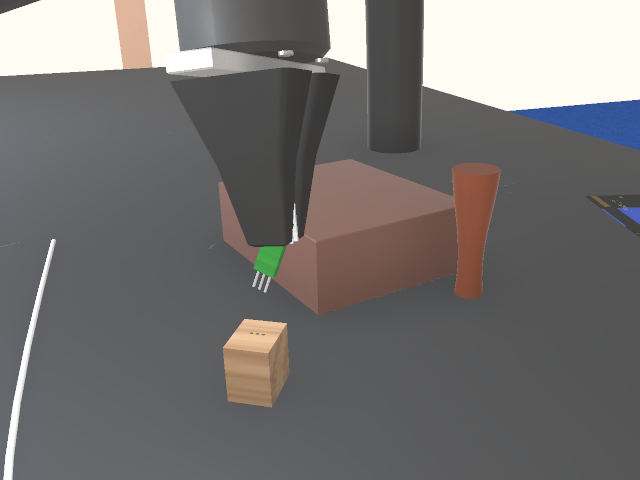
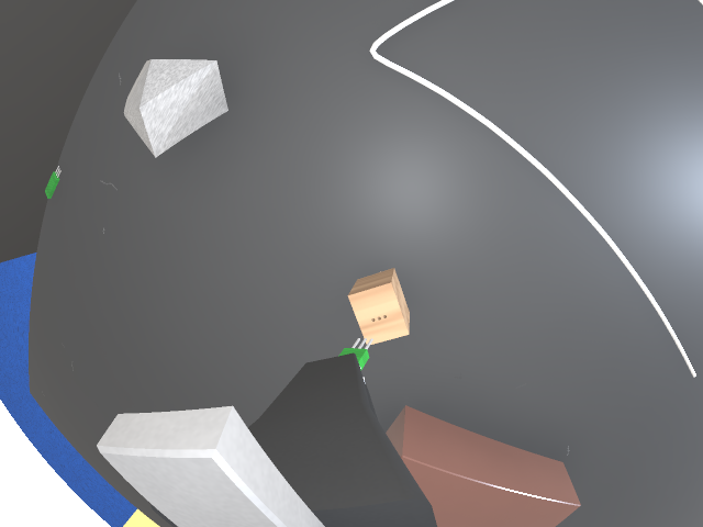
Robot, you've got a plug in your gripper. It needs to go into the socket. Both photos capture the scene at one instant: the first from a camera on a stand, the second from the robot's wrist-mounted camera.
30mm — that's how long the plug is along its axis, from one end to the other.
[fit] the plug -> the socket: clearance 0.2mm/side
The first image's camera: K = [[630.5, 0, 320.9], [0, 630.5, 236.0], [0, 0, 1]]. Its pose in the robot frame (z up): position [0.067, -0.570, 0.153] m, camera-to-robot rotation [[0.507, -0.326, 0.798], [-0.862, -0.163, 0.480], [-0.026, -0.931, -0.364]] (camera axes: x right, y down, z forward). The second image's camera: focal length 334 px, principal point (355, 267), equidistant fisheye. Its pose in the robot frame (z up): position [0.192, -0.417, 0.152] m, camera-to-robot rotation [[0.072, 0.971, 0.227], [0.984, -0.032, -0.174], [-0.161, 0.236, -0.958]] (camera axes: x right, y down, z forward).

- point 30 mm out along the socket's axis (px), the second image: (370, 352)
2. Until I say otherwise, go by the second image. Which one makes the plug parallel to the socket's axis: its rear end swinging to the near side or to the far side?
near side
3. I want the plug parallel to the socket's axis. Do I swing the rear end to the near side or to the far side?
near side
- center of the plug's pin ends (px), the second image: (365, 339)
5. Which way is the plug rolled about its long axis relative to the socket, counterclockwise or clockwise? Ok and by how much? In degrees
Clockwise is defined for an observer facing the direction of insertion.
clockwise, 7.5°
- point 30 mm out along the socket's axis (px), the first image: (252, 265)
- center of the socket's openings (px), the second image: (378, 318)
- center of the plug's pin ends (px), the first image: (259, 289)
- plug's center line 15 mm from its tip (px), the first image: (270, 254)
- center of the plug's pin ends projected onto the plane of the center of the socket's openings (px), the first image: (262, 335)
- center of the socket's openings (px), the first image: (257, 333)
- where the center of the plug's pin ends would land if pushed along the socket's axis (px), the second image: (372, 317)
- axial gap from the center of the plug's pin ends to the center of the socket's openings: 20.8 mm
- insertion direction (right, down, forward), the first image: [0.03, 0.93, 0.36]
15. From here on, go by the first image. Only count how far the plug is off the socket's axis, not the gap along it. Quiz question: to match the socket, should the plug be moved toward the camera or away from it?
Away from it
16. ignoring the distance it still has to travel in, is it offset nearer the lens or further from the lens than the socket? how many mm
nearer the lens, 2.1 mm
